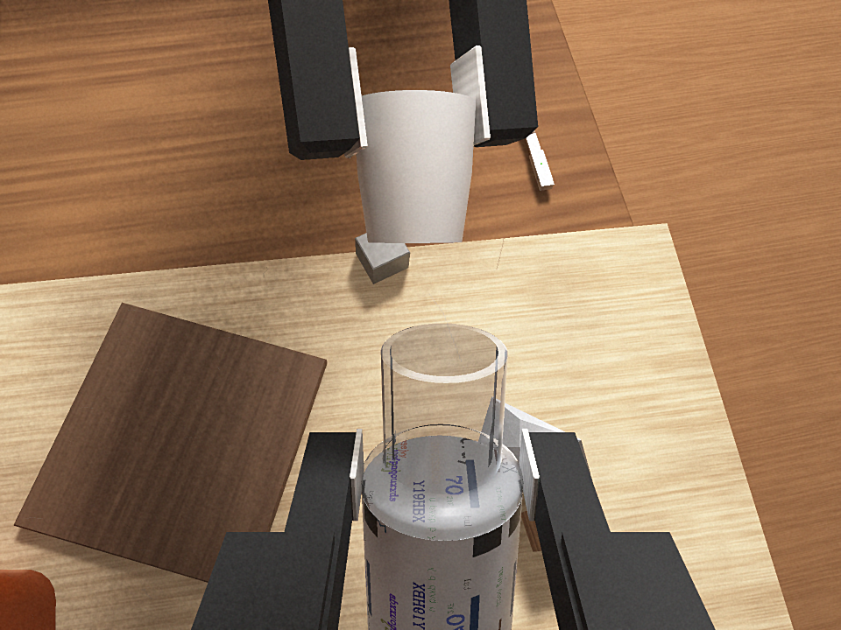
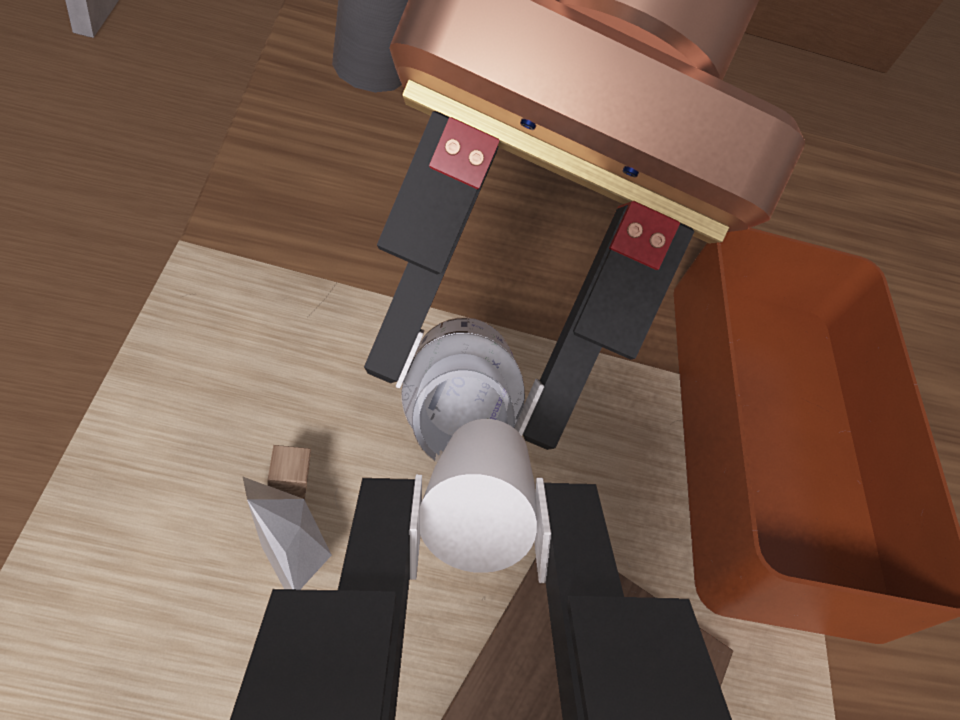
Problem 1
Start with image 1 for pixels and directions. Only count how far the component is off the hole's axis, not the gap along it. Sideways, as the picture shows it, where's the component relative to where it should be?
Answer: Too far left
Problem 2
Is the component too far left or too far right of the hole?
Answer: left
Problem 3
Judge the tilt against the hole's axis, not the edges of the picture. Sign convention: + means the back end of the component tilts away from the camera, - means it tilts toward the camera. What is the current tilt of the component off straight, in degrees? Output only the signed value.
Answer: +17
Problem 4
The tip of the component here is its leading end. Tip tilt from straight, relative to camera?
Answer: 17° toward the camera.
